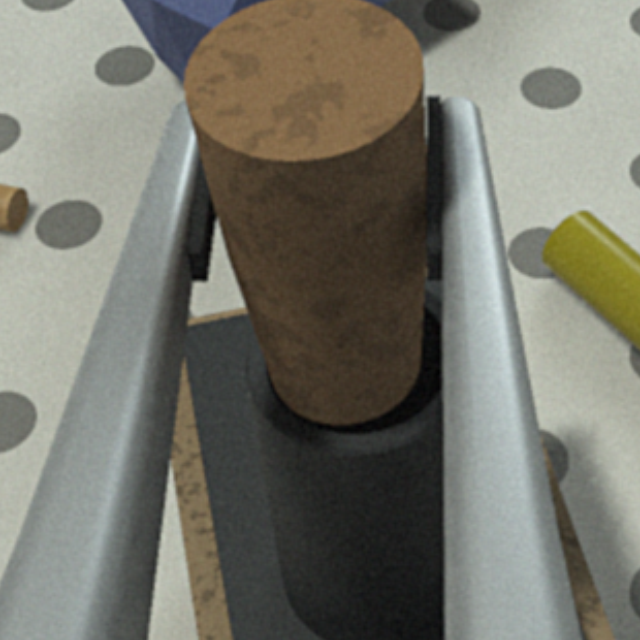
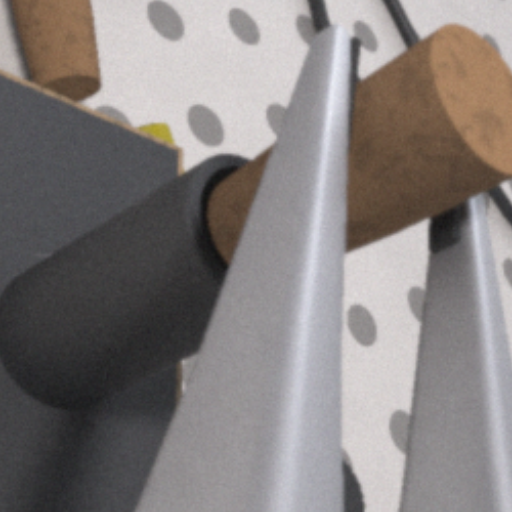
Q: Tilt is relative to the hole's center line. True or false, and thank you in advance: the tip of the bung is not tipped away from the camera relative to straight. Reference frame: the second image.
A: False

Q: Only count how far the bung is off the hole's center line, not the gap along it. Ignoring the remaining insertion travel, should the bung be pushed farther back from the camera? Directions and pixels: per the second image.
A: Yes.

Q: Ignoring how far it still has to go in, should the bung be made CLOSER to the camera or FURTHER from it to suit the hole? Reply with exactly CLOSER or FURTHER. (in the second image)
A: FURTHER

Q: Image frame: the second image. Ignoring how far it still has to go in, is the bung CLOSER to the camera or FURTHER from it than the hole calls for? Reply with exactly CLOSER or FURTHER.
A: CLOSER
